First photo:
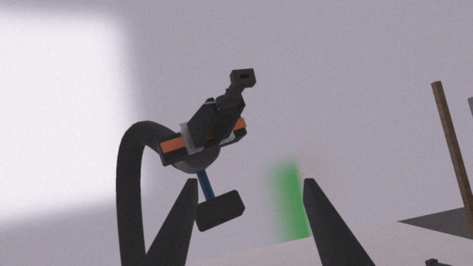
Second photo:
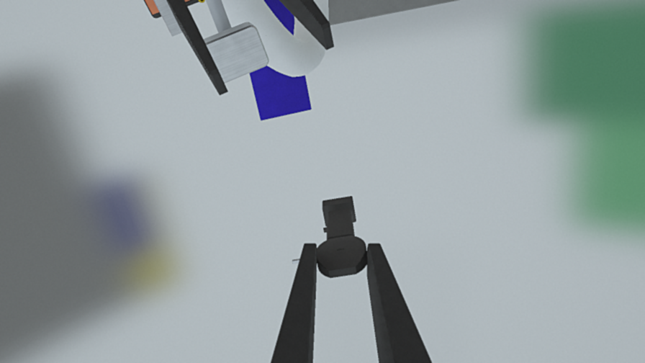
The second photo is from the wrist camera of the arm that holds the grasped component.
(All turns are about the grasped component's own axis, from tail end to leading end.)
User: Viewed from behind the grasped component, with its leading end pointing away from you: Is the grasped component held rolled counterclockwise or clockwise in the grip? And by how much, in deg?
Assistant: Counterclockwise, 9.7 degrees
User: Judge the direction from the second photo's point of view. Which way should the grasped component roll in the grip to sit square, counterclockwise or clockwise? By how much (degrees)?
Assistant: Clockwise, 9.7 degrees
